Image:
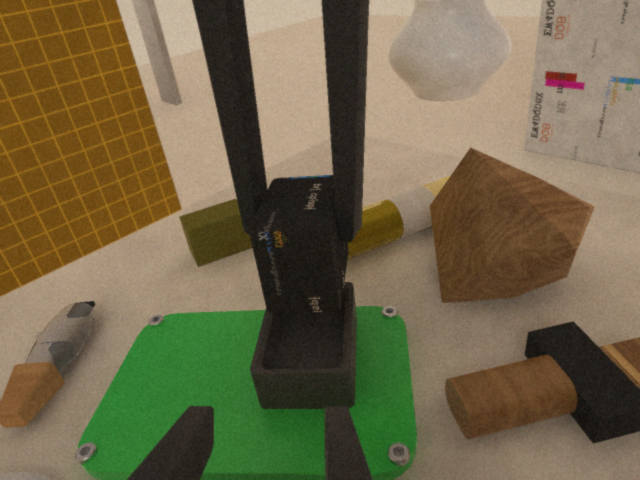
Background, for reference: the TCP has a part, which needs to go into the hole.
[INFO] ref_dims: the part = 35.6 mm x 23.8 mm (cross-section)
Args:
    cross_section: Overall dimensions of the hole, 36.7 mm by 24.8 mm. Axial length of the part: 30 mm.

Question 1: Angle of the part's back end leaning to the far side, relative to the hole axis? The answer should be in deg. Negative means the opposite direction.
0.9
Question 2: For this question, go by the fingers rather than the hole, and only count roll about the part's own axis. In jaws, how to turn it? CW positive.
+10.2°
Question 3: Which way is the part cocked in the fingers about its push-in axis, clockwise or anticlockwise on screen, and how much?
anticlockwise, 10.2°
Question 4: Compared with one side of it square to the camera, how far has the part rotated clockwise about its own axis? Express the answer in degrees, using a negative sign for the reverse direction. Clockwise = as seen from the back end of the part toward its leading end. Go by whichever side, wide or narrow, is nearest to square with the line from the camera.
13.4
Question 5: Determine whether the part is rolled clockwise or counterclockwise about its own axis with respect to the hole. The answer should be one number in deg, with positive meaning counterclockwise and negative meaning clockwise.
-2.4
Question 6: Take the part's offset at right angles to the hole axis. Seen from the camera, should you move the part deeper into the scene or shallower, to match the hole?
Shallower
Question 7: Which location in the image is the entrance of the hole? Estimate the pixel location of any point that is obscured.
(306, 323)
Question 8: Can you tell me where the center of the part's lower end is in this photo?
(310, 278)
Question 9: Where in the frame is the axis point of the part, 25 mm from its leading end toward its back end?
(300, 214)
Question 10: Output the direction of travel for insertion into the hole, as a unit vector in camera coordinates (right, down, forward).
[0.12, 0.84, 0.54]
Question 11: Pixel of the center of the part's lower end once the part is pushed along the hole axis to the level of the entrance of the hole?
(313, 298)
